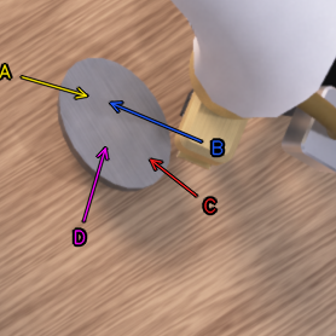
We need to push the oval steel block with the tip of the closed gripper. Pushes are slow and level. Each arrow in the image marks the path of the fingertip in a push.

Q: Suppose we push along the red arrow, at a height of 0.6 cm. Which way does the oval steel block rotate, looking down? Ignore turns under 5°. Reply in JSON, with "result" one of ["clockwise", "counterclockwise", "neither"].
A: {"result": "neither"}
